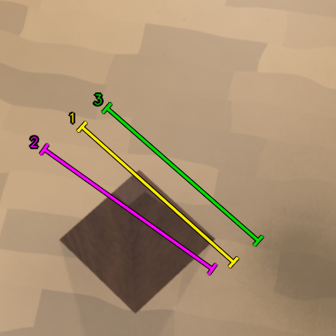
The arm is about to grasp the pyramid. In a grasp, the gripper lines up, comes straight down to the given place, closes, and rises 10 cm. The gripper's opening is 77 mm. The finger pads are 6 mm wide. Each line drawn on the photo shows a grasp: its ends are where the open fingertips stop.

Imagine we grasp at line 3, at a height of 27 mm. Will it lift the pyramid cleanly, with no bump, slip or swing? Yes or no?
No
